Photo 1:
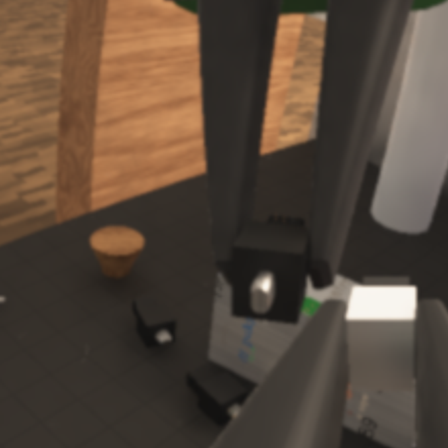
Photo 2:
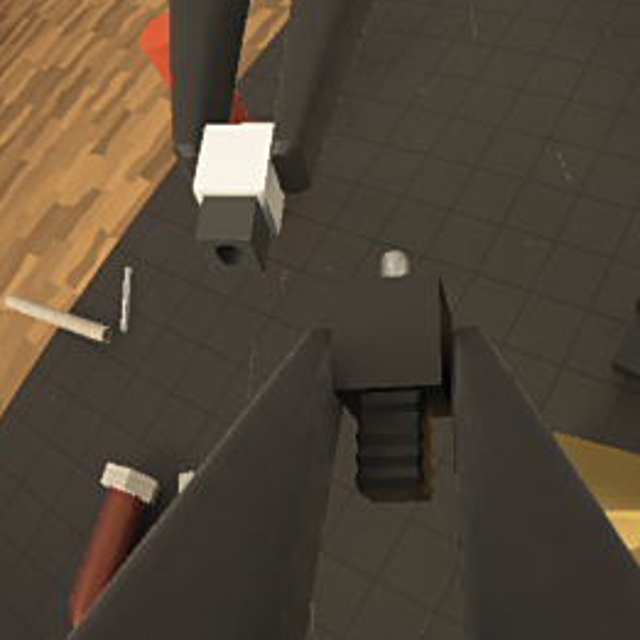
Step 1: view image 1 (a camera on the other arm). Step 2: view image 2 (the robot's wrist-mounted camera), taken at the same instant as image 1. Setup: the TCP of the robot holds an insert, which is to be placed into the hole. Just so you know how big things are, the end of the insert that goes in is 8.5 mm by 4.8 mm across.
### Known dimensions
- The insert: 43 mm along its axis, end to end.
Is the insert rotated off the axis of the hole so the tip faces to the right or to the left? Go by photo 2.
left
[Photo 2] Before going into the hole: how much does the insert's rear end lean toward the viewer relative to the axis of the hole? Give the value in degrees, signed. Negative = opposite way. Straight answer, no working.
+1
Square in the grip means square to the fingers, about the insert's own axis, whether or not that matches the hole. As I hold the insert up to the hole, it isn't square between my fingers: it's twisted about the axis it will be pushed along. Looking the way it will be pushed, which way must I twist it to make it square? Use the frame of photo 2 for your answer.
Clockwise
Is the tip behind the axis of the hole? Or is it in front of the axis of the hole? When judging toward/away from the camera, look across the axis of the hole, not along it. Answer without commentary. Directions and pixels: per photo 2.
in front
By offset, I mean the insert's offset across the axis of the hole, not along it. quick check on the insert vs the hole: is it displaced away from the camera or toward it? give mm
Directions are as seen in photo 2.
toward the camera, 5.7 mm
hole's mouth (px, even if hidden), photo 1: (387, 303)
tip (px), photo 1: (259, 300)
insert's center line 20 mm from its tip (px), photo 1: (273, 267)
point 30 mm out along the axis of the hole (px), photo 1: (392, 256)
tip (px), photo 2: (396, 259)
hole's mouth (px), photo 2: (231, 255)
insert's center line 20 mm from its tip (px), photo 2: (396, 363)
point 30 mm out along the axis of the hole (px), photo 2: (211, 411)
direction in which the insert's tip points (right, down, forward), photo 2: [0.00, -0.90, 0.43]
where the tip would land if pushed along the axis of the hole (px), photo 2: (396, 258)
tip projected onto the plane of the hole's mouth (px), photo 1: (259, 300)
